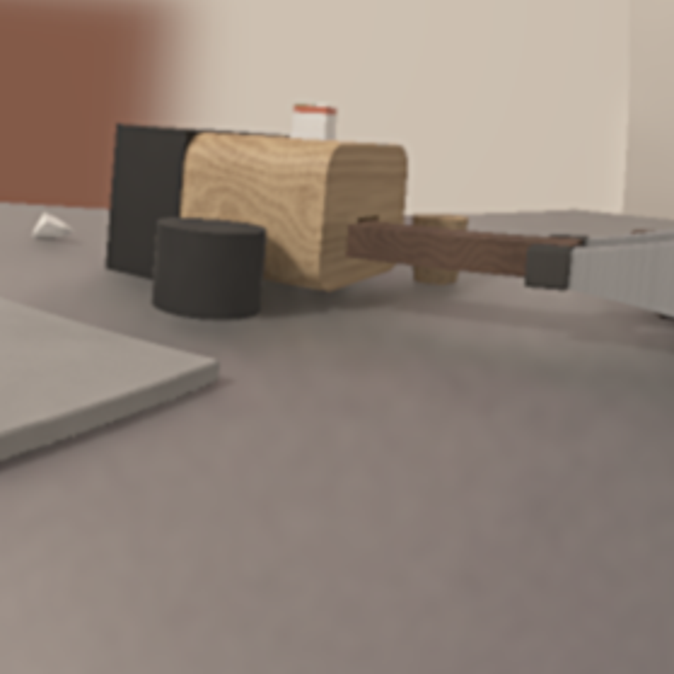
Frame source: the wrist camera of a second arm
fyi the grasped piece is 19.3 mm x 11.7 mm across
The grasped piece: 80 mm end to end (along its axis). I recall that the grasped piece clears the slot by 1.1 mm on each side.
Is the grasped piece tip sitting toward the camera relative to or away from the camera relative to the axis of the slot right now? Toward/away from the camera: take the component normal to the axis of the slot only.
Toward

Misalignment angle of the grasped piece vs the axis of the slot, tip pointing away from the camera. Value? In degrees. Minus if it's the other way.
0.0
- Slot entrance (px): [367, 233]
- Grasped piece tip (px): [358, 238]
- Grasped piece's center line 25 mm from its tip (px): [422, 245]
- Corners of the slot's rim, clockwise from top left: [357, 218], [379, 214], [376, 247], [354, 253]
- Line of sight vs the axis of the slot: 66.9°
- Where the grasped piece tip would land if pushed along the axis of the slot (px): [339, 236]
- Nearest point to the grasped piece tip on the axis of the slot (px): [385, 235]
